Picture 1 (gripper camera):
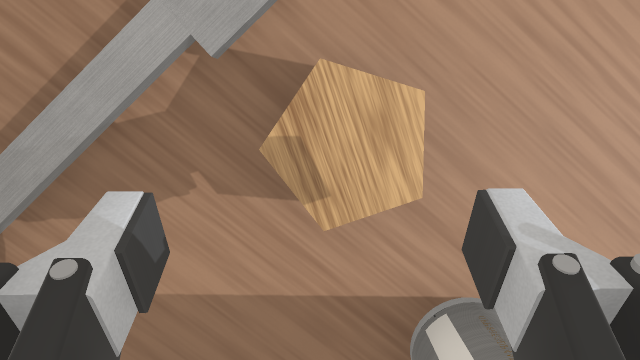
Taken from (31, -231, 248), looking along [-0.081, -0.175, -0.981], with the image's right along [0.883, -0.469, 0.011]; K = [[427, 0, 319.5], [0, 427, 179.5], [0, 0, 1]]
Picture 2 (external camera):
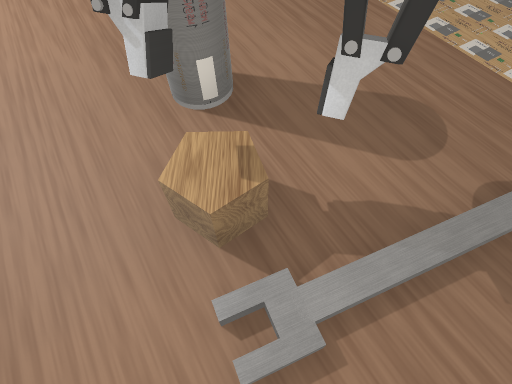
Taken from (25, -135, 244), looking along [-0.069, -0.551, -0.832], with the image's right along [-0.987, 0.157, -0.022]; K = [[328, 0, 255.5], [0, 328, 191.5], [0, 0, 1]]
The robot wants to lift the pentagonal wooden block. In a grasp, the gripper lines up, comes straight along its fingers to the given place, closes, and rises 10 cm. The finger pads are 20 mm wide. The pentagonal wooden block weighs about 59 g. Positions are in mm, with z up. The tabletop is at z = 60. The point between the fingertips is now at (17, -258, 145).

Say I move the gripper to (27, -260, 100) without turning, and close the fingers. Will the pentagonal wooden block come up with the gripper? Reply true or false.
false
